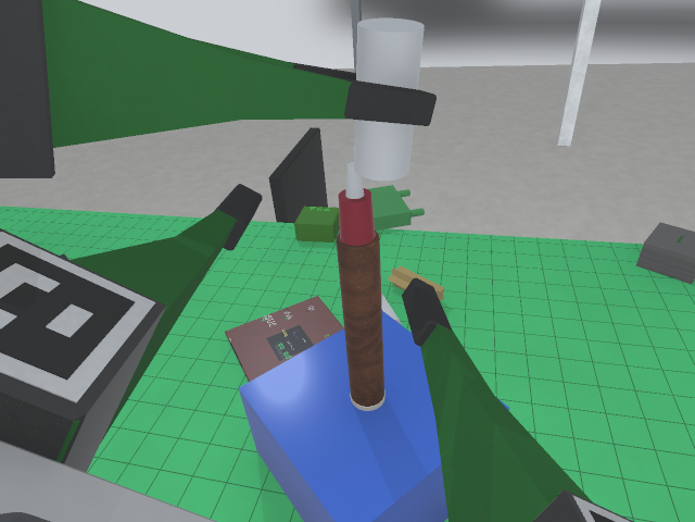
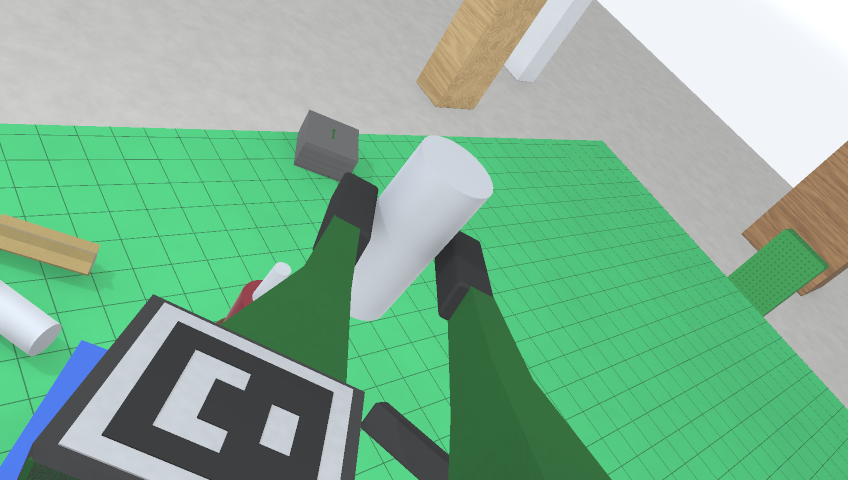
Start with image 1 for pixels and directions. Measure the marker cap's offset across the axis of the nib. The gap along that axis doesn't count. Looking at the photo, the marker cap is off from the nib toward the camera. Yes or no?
Yes

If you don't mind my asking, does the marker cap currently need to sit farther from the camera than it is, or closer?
farther

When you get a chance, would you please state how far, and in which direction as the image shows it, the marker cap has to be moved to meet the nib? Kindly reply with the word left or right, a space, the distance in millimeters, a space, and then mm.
left 8.3 mm

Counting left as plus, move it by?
8.3 mm

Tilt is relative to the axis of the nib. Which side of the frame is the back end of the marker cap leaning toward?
Right

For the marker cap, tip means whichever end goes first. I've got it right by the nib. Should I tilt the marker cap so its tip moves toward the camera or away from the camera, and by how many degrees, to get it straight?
Tip toward the camera, 3°

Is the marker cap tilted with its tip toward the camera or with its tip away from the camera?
It's tilted 3° with its tip away from the camera.

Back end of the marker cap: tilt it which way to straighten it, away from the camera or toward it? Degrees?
Away from the camera, 3°
